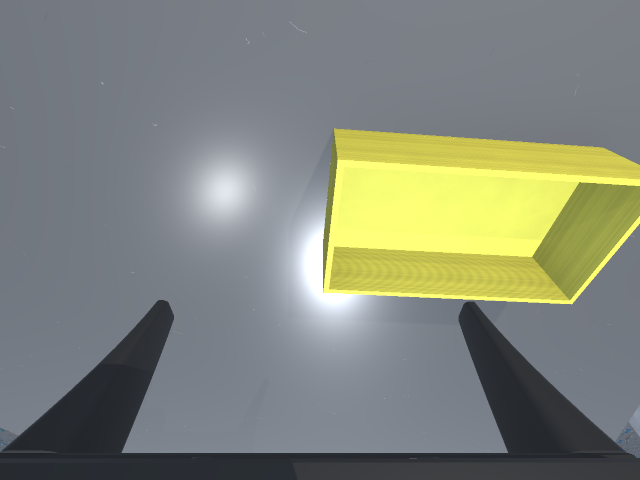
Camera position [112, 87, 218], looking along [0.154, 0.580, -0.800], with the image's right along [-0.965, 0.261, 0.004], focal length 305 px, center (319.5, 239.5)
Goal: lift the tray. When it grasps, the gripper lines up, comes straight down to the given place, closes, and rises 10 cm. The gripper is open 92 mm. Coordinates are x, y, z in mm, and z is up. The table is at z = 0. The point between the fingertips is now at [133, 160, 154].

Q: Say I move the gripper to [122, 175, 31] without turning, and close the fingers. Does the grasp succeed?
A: Yes

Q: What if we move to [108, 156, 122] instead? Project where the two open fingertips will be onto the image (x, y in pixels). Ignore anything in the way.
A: [256, 223] and [497, 224]

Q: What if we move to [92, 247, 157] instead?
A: [352, 421] and [554, 421]

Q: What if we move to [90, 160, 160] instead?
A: [301, 296] and [627, 298]

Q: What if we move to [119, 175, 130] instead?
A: [246, 278] and [474, 279]

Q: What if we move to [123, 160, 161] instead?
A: [194, 319] and [505, 320]

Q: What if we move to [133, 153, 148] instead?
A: [166, 278] and [453, 279]

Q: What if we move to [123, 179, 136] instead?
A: [238, 298] and [469, 299]

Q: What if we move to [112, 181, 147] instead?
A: [262, 319] and [512, 320]
